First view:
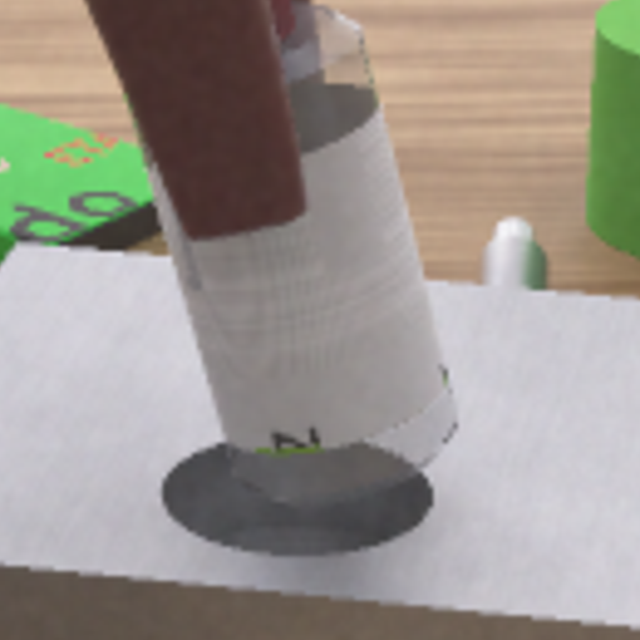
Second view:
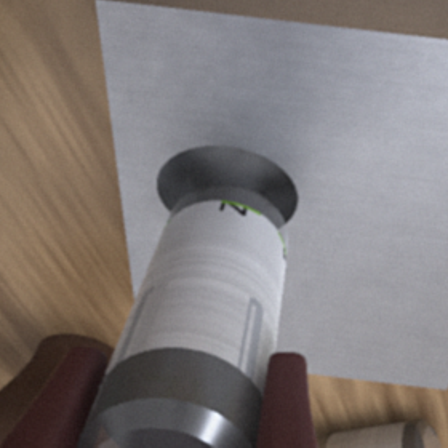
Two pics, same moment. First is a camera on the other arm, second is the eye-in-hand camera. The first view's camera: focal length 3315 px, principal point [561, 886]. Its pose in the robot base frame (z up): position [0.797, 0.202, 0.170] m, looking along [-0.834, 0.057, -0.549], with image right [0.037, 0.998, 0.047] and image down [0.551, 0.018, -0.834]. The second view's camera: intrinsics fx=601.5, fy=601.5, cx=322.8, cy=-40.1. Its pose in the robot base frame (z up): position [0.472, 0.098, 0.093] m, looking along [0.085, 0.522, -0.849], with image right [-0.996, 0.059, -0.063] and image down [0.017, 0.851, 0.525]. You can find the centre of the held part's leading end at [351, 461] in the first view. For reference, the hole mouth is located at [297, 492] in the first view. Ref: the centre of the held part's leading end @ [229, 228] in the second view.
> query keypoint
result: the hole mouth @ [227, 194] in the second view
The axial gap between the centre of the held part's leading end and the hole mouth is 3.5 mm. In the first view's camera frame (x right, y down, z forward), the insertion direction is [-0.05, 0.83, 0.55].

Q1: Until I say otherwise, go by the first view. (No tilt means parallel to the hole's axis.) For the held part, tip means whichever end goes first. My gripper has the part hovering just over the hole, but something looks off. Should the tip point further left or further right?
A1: Further left.

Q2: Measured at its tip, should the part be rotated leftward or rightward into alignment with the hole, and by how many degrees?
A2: Leftward, 14.8°

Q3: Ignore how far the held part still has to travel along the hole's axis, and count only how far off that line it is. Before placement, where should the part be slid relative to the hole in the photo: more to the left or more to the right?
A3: It should be slid more to the left.

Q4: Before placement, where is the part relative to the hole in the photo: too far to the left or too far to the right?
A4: It's too far to the right.

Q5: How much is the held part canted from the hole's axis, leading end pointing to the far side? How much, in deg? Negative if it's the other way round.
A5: -2.8

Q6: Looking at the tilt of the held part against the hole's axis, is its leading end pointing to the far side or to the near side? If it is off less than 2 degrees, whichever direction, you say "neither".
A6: near side

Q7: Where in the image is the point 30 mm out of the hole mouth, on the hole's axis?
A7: [298, 206]

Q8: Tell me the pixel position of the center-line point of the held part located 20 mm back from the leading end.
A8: [300, 273]

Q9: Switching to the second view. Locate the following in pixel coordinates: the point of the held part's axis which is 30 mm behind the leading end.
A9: [189, 380]

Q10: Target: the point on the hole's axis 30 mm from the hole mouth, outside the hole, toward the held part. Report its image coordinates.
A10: [186, 369]

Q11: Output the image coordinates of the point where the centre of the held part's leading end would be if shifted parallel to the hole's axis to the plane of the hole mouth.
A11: [232, 212]

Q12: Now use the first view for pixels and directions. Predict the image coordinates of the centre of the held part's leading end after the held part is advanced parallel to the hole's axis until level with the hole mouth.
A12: [351, 492]

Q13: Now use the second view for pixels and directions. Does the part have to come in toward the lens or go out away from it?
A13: in
